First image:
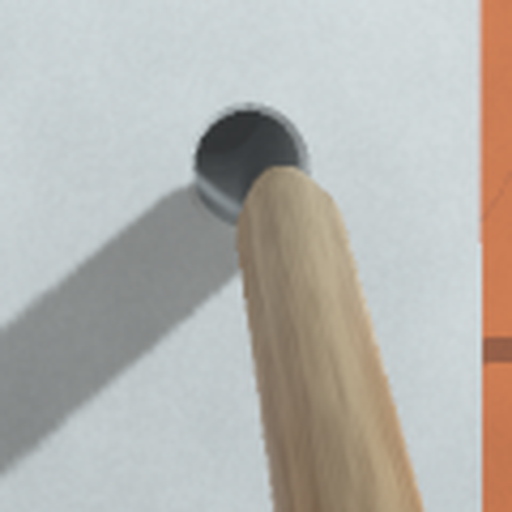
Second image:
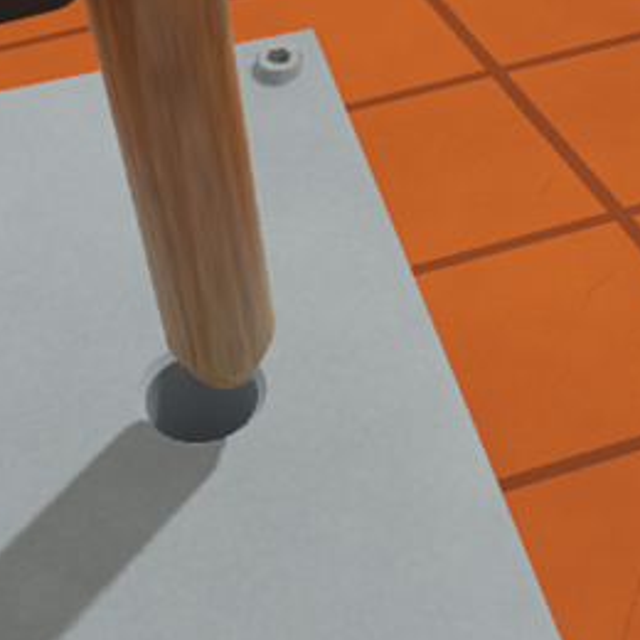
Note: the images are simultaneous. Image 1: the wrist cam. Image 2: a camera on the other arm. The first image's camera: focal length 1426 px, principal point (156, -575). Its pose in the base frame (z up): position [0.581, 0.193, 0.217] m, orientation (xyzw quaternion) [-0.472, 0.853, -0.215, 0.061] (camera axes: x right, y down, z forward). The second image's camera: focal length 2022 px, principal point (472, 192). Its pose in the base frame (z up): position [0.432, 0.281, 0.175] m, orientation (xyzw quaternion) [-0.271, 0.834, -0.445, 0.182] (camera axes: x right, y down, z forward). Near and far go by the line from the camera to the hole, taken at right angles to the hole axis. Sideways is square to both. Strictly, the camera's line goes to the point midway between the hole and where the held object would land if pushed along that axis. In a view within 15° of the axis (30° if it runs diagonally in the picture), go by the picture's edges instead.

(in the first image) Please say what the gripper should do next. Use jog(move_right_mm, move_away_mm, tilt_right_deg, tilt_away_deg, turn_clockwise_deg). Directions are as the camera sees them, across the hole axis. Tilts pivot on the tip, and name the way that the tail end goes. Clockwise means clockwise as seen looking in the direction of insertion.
jog(-1.9, -2.3, 8, -7, 0)
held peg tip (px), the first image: (283, 198)
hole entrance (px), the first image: (248, 170)
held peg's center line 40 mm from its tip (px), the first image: (342, 482)
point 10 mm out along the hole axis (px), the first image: (263, 202)
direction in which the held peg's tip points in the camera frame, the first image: [-0.02, 0.02, 1.00]
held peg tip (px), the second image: (226, 358)
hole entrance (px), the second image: (201, 392)
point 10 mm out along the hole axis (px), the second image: (192, 328)
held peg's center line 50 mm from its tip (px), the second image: (167, 56)
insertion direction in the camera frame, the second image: [-0.01, 0.70, 0.72]
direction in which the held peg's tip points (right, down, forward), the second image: [-0.01, 0.55, 0.84]
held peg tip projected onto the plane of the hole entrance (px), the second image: (230, 393)
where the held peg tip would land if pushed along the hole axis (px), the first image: (274, 181)
